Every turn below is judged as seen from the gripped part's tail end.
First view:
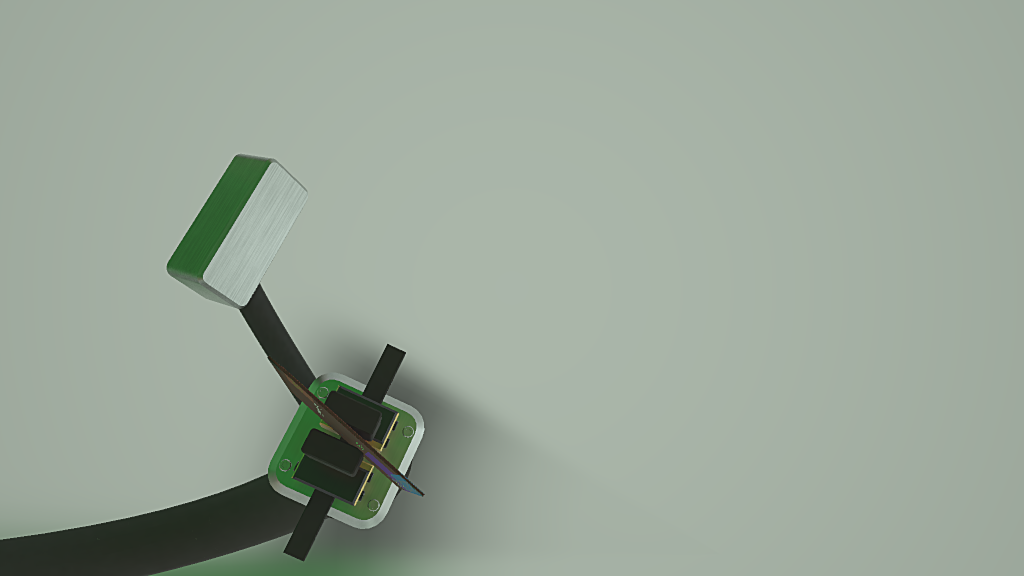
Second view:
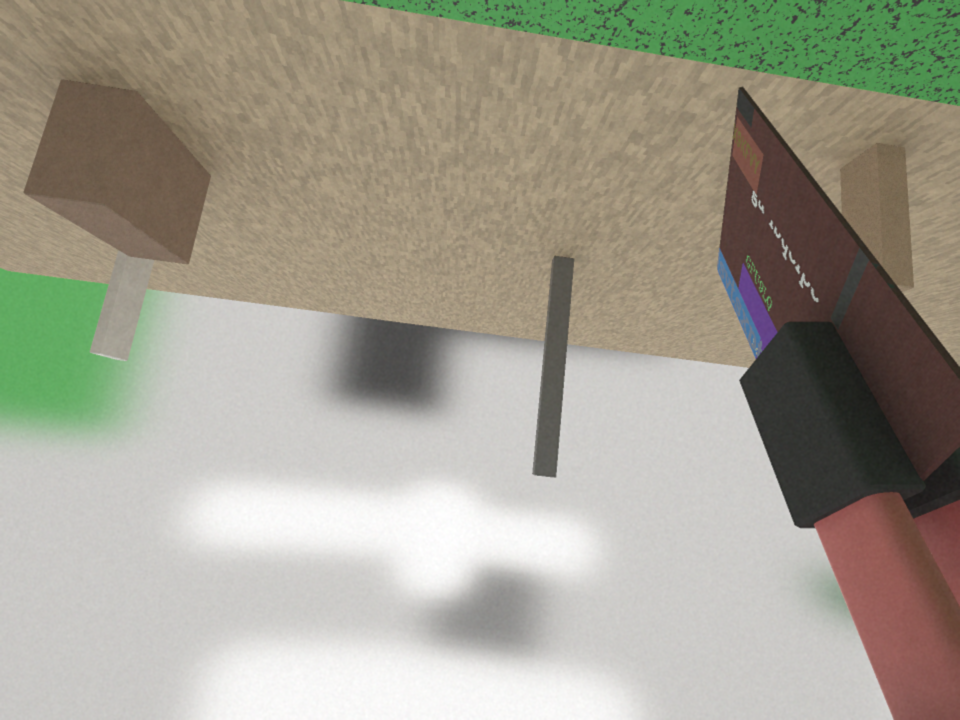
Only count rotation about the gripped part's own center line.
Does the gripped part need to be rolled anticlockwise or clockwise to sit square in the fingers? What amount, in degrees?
clockwise, 17°
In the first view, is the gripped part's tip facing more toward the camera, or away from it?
toward
